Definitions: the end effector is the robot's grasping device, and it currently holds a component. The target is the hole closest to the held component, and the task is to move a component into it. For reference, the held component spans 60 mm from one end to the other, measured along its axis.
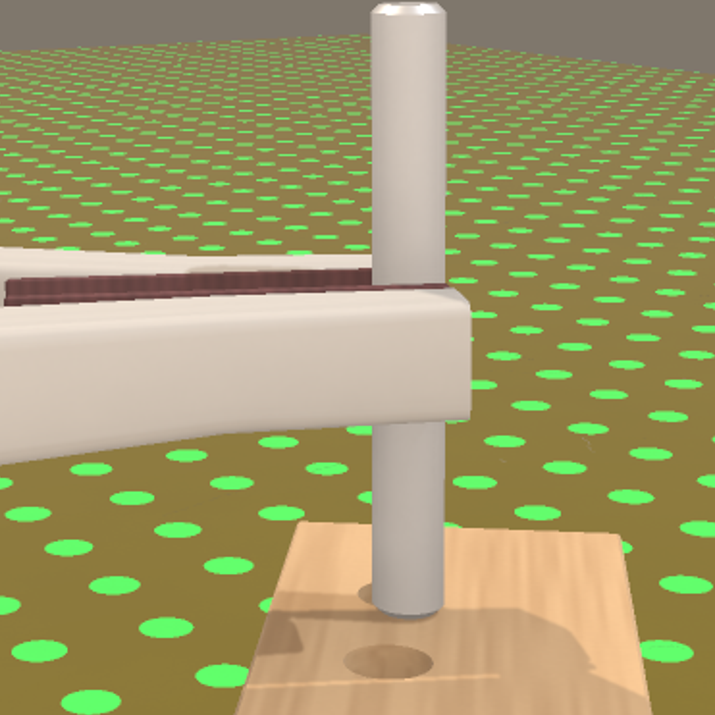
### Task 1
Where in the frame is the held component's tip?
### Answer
(408, 609)

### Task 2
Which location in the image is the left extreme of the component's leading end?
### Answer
(380, 608)

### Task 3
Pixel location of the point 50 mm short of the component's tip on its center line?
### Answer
(408, 105)

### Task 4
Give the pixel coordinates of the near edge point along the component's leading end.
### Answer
(408, 619)

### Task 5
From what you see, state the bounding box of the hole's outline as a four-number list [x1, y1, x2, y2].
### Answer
[357, 579, 439, 609]

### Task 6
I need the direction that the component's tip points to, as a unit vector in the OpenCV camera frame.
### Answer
[0.01, 0.99, 0.13]

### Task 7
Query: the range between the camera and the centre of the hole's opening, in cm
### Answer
20.2 cm

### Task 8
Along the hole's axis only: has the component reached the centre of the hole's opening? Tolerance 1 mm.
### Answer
Yes

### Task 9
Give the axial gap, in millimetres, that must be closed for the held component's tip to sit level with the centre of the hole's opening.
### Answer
0.2 mm

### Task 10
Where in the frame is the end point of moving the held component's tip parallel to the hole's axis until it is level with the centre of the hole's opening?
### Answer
(408, 610)

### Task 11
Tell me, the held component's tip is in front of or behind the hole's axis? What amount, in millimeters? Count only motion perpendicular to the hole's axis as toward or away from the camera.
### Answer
In front, 4.5 mm

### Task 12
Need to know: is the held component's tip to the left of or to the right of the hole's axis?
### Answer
Right

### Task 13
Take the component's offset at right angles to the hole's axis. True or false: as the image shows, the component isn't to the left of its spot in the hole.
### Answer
True

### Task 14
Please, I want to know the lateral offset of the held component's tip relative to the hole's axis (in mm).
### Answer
4.6 mm

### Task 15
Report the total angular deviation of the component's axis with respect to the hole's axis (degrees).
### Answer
0°
